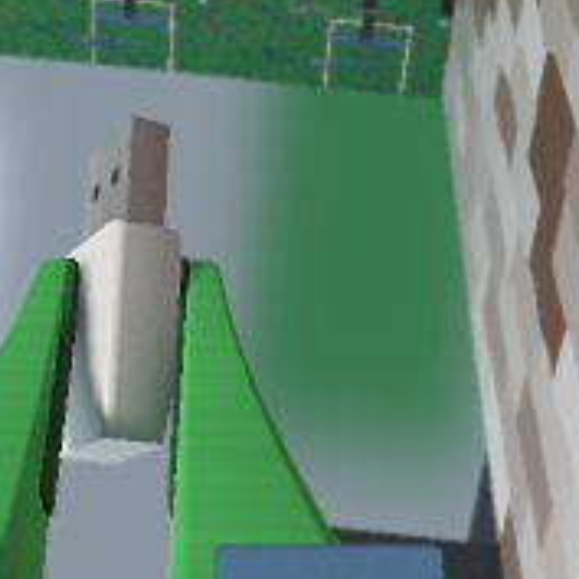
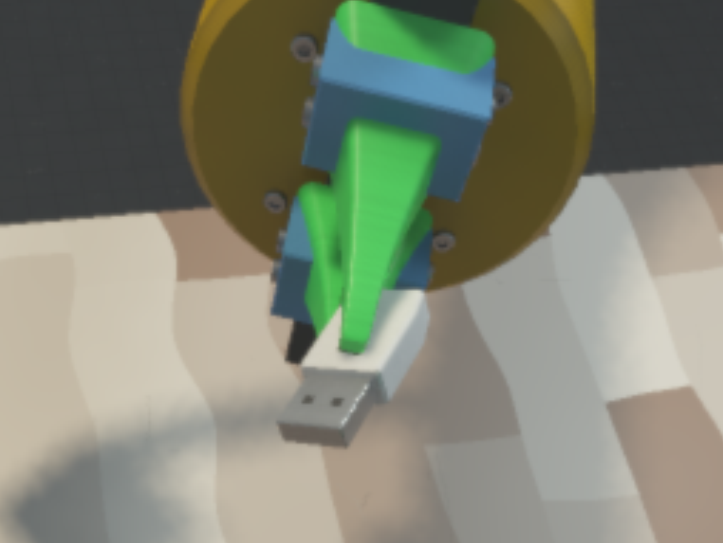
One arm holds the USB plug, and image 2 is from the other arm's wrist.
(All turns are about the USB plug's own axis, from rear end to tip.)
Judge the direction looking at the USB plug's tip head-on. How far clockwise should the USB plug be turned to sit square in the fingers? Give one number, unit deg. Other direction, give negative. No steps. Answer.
+29
